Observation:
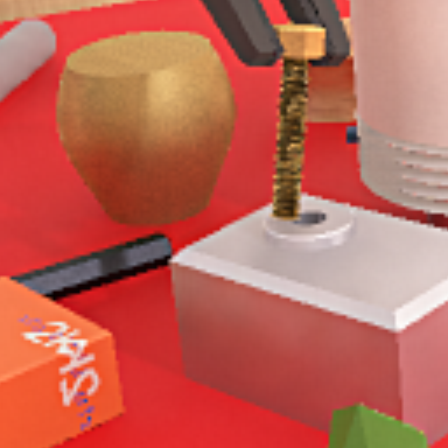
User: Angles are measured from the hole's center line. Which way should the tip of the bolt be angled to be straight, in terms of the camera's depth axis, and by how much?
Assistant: Away from the camera, 10°
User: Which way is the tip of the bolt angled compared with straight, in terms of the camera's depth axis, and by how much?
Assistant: Toward the camera, 10°
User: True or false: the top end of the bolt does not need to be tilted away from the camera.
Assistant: True
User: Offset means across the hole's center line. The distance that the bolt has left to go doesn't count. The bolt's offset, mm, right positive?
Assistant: -4.0 mm
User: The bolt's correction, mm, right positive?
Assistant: 4.0 mm
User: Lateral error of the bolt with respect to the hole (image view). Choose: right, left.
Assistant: Left
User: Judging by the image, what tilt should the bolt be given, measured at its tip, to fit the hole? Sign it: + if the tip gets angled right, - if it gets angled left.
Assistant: 9°
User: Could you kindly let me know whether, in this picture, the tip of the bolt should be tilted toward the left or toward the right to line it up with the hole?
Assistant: The tip should be tilted toward the right.
